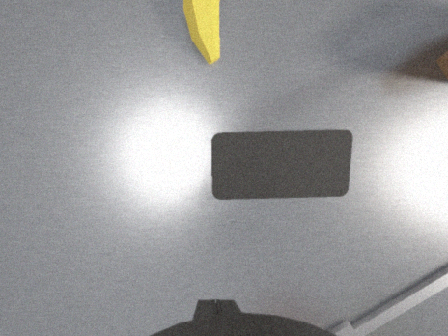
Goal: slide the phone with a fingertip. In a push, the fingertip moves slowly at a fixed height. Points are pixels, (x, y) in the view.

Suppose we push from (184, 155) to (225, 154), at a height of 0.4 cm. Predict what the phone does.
It slides along with almost no turn.
